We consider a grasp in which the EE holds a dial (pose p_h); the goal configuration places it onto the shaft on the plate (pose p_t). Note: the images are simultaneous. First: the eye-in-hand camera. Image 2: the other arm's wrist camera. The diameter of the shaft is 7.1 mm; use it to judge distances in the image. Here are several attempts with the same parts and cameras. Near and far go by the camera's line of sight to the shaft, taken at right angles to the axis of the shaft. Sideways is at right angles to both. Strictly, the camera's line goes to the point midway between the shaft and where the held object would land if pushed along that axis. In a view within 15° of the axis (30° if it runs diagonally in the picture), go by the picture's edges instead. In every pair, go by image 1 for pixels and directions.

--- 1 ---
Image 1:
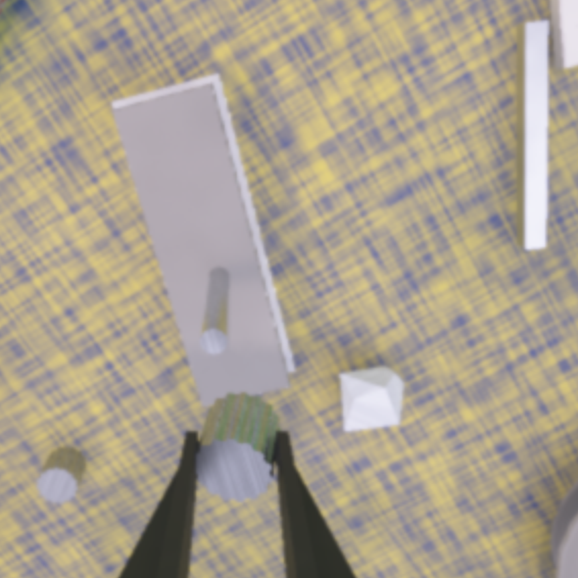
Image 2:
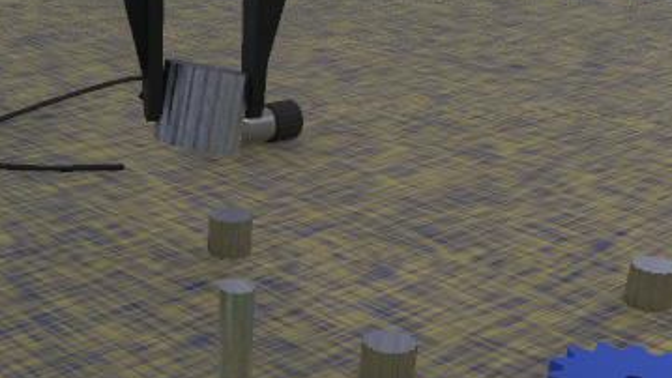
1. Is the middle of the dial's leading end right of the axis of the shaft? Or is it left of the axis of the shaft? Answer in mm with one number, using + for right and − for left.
8
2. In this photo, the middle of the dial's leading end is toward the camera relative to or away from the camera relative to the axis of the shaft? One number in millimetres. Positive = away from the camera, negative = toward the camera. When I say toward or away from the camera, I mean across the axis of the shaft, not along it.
6
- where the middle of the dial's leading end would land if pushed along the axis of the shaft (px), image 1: (242, 364)
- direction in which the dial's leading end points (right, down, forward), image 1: [0.18, -0.38, 0.91]

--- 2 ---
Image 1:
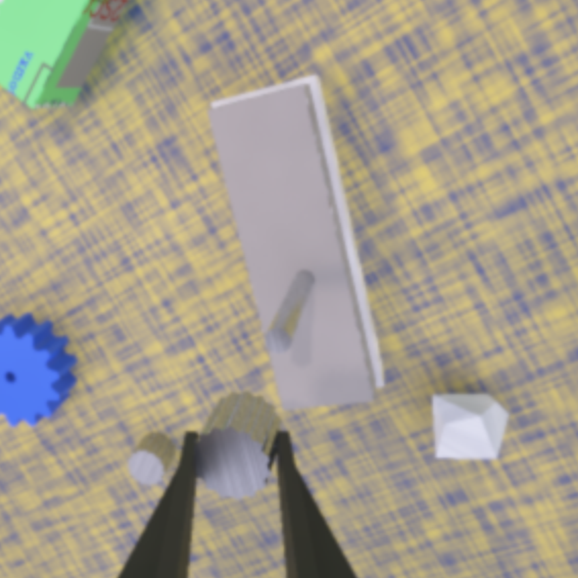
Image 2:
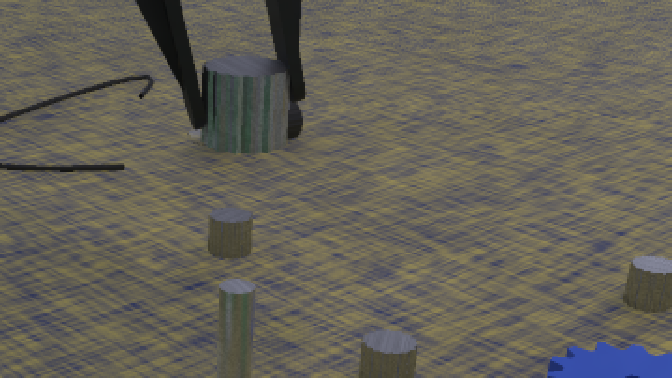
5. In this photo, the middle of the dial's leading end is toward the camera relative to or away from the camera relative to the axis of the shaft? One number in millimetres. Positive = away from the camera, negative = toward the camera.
9
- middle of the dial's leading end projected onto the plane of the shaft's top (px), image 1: (269, 370)
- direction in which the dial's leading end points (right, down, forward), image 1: [0.24, -0.22, 0.94]

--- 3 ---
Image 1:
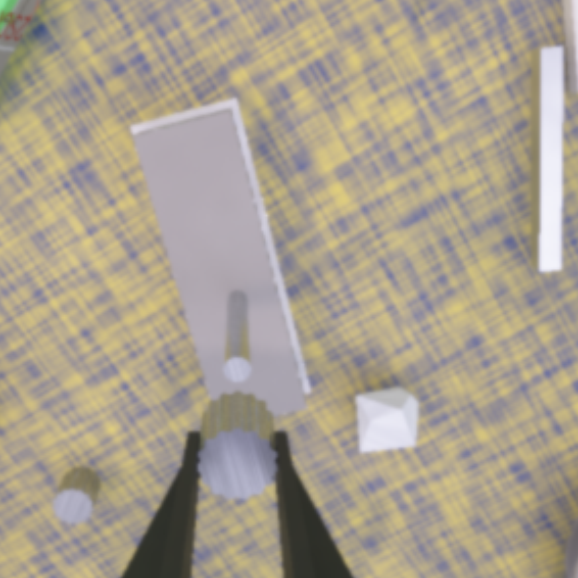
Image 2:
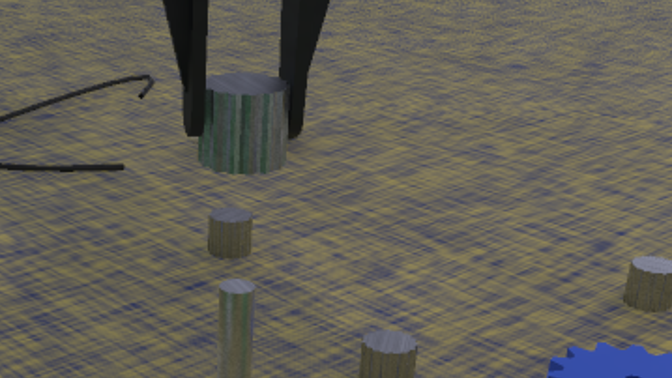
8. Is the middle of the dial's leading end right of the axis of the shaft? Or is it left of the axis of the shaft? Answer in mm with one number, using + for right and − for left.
0
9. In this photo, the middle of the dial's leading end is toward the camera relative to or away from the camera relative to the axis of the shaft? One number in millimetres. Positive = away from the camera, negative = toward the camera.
0
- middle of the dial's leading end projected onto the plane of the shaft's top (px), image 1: (237, 369)
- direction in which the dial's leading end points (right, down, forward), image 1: [0.00, -0.24, 0.97]

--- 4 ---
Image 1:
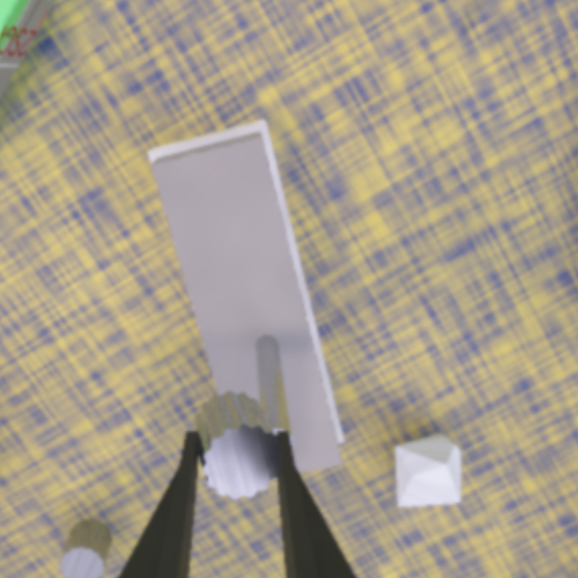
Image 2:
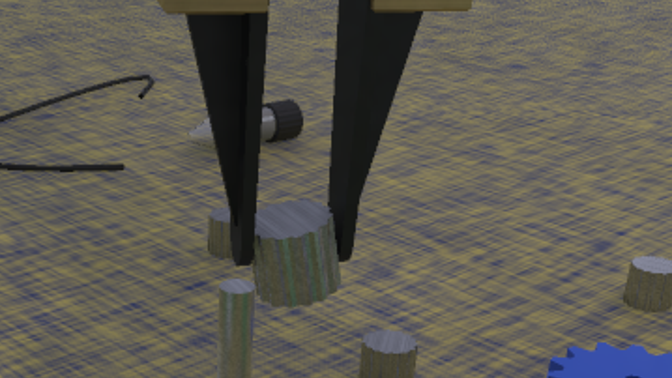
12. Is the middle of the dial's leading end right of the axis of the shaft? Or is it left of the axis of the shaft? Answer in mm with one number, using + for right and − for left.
-11
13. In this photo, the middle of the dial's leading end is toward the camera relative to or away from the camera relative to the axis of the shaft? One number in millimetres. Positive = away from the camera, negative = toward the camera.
-6
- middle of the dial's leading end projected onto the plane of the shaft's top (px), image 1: (229, 420)
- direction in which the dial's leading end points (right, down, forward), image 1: [-0.20, -0.19, 0.96]

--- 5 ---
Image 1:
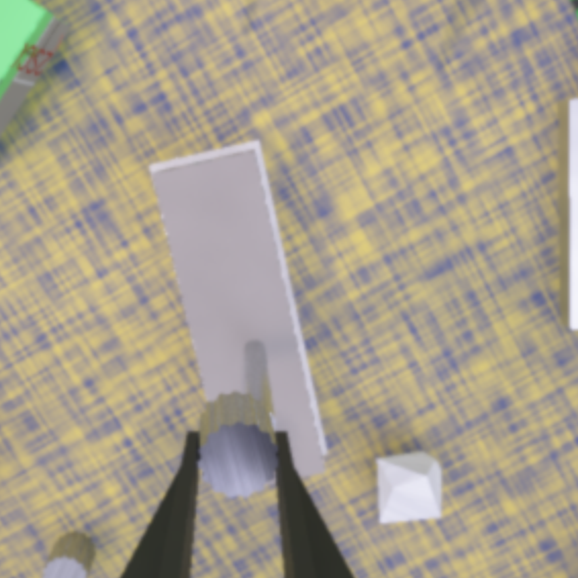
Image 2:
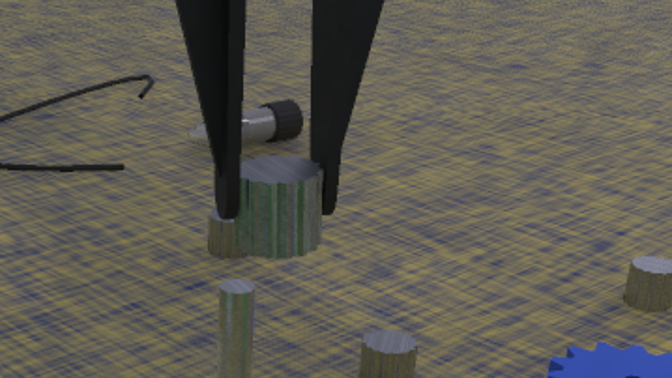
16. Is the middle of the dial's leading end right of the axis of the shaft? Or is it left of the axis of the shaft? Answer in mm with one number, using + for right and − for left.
-6
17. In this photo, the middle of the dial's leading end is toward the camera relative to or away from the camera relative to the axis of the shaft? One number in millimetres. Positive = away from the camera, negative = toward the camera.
-5
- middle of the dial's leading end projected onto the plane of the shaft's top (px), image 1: (235, 404)
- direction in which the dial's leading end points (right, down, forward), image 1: [-0.05, -0.14, 0.99]

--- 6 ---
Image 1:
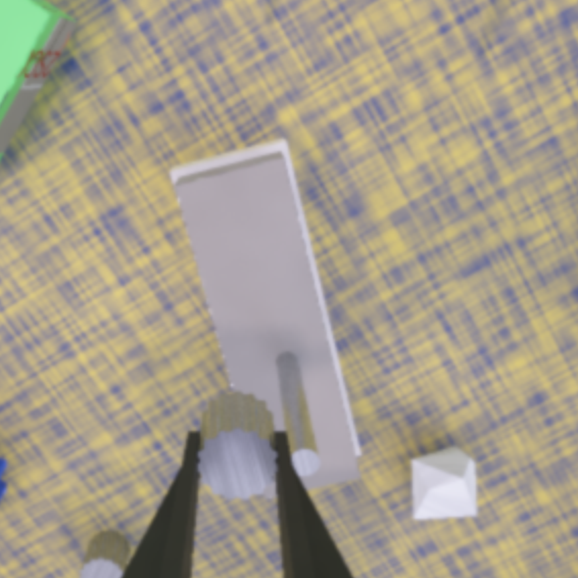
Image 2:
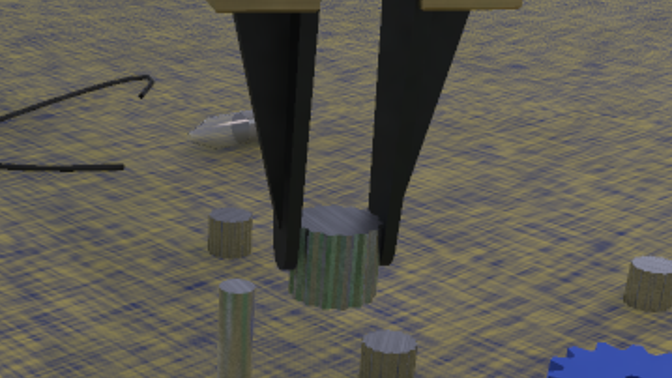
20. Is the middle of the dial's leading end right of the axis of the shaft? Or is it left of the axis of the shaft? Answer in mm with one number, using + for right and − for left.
-14
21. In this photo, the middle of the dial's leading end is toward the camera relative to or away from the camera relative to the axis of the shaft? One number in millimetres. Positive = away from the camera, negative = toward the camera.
-14
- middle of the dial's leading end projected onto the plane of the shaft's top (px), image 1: (237, 415)
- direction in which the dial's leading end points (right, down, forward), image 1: [0.00, -0.24, 0.97]
